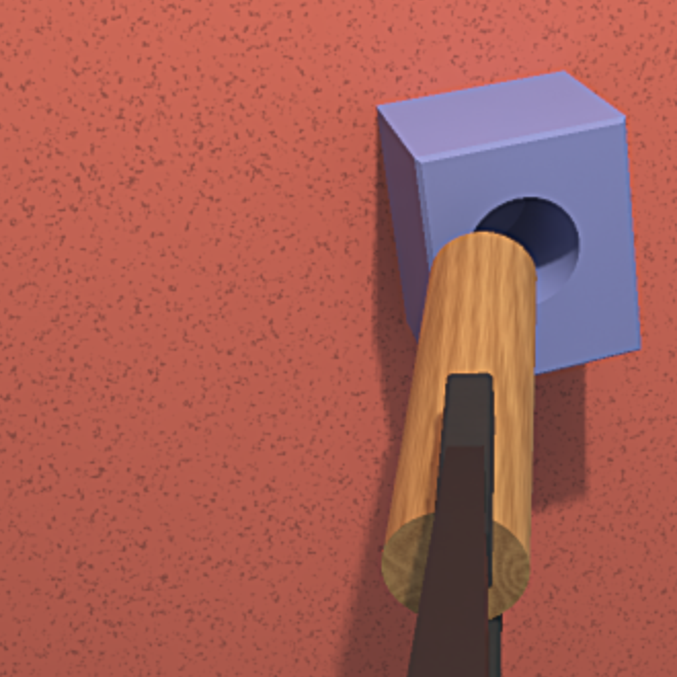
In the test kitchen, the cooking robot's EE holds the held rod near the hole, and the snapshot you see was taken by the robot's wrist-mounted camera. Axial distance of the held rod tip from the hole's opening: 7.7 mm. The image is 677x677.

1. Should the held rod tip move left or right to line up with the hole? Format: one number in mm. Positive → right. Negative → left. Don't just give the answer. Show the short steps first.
Leading end at (483, 278), hole at (523, 253)
Gap along the axis ≈ 7.7 mm
Pushed straight in, it lands at (473, 264)
Its miss has a component of 50.7 px left
Scale that way ≈ 4.73 px/mm
Offset = 50.7 / 4.73 = 10.7 mm
Answer: 10.7
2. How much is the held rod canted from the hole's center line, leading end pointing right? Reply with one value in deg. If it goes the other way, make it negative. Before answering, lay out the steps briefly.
Leading end at (483, 278)
20 mm back along its center line: (478, 335)
If it were straight, that would be at (513, 321)
The difference has a component of 33.9 px left
At about 5.27 px/mm, that's 33.9 / 5.27 = 6.4 mm
Its back end leans asin(6.4 / 20) = 19° that way, so its leading end points right
Answer: 19
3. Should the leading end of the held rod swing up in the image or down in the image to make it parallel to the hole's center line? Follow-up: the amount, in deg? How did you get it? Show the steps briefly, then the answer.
Leading end at (483, 278)
20 mm back along its center line: (478, 335)
If it were straight, that would be at (513, 321)
The difference has a component of 12.2 px down in the image
At about 4.92 px/mm, that's 12.2 / 4.92 = 2.5 mm
Its back end leans asin(2.5 / 20) = 7° that way, so its leading end points up in the image
Answer: Down, 7°
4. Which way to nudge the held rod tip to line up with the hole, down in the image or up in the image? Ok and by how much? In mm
Up, 1.1 mm
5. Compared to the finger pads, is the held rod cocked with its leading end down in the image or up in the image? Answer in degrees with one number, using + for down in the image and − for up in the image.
-5
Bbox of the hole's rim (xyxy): [465, 197, 579, 307]
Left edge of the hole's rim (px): (465, 259)
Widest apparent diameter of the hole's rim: 119 px
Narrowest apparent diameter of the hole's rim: 104 px
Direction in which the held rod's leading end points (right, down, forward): [0.04, -0.44, 0.90]
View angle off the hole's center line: 29°
